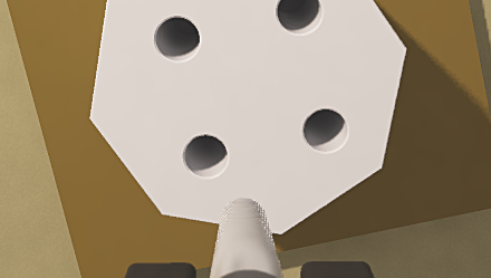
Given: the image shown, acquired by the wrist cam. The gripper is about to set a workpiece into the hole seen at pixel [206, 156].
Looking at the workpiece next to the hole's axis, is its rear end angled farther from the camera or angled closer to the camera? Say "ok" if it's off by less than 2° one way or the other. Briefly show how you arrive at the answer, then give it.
If it were straight, the workpiece would be seen about 24° from end-on
It's seen about 8° from end-on
Its rear end leans 24 - 8 = 16° closer to the camera, so its tip points farther from the camera
So: closer
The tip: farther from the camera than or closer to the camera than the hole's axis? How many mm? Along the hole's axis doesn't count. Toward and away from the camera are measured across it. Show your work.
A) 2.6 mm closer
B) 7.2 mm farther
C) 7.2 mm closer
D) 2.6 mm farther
Tip at (243,221), hole at (206,156)
Gap along the axis ≈ 23.3 mm
Pushed straight in, it lands at (243,184)
Its miss has a component of 25.3 px farther from the camera
Scale that way ≈ 3.52 px/mm
Offset = 25.3 / 3.52 = 7.2 mm
So: B
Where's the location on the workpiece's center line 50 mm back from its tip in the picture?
(245,264)
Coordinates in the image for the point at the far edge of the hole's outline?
(204,177)
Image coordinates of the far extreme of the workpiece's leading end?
(242,243)
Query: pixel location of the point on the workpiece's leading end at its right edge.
(264,223)
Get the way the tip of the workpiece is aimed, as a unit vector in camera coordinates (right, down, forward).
[0.02, 0.15, 0.99]
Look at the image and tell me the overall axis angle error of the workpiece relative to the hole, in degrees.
16°
